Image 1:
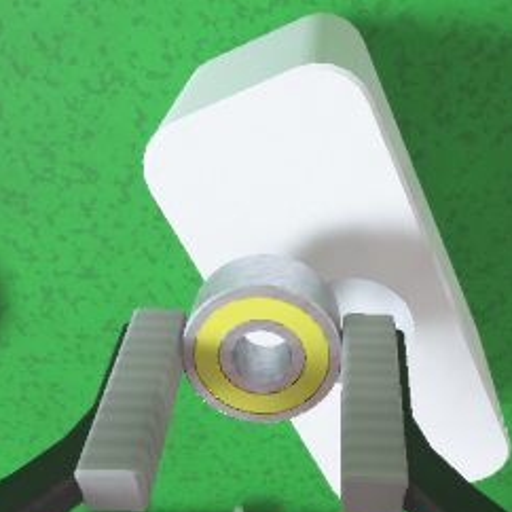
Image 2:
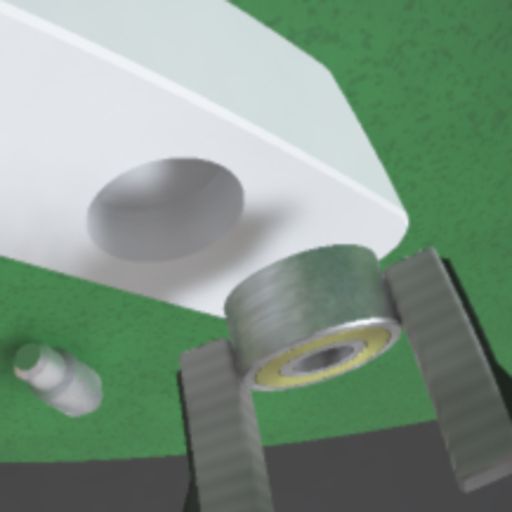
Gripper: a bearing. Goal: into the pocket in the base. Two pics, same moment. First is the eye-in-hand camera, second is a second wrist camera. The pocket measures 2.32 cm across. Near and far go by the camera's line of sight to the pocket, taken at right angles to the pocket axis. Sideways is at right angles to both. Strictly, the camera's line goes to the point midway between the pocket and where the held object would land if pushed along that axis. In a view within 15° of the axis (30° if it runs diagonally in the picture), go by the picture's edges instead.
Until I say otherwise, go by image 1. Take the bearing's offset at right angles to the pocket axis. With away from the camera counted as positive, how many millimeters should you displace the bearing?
10.7 mm
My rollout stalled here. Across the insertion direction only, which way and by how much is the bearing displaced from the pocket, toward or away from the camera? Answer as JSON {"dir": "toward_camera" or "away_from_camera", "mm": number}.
{"dir": "toward_camera", "mm": 10.7}
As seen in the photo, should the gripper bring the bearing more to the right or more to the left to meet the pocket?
It should bring it more to the right.
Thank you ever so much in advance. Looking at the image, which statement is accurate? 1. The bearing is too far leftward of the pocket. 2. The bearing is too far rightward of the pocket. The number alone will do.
1
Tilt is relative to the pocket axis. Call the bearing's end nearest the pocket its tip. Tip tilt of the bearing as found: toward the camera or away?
As found, the tip is tilted 6° away from the camera.
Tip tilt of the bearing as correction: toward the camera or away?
As correction, the tip should be tilted 6° toward the camera.
